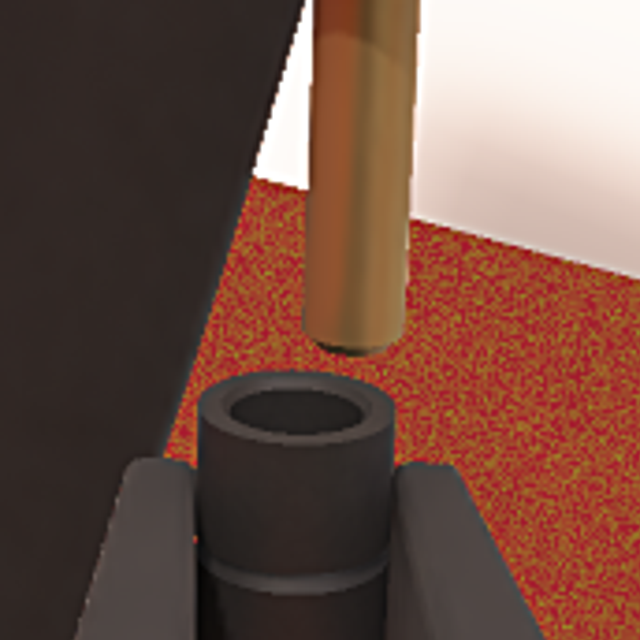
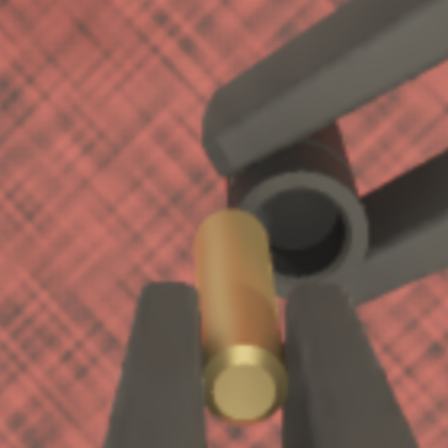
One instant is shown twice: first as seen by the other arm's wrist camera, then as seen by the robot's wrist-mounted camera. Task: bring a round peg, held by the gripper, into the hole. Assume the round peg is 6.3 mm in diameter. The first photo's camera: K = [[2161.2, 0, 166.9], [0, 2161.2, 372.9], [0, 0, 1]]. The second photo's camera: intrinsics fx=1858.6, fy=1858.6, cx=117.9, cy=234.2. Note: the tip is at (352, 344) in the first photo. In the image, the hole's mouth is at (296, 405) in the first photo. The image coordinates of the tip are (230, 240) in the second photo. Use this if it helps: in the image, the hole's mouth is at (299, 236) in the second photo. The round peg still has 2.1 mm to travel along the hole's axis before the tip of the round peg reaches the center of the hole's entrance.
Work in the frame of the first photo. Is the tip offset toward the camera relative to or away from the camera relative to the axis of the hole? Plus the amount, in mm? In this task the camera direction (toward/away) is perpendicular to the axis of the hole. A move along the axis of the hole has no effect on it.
away, 5.1 mm
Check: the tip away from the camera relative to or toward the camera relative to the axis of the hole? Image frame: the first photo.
away
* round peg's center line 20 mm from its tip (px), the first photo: (365, 22)
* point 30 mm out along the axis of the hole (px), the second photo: (327, 384)
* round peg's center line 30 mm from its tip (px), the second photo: (244, 390)
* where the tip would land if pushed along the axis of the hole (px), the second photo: (229, 231)
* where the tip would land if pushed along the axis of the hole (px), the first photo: (350, 376)
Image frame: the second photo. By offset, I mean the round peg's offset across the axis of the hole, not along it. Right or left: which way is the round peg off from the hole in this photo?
It's off to the left.
